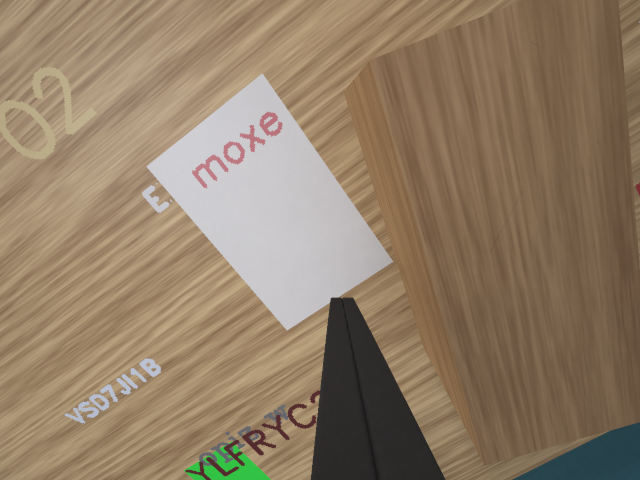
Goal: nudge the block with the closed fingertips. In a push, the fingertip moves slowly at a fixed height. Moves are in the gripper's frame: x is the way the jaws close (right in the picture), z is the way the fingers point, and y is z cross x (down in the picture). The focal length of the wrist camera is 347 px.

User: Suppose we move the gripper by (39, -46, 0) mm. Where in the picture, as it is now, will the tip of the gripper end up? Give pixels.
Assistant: (462, 182)

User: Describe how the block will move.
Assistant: It slides, and turns clockwise by about 20° (seen from above).

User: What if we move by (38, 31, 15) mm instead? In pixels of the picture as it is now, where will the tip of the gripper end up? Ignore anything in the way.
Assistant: (426, 355)

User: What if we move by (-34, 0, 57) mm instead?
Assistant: (266, 257)

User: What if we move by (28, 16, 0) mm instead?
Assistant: (413, 347)

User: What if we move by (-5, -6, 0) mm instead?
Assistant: (328, 295)

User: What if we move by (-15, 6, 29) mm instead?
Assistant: (301, 292)

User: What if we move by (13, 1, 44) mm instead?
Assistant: (360, 266)
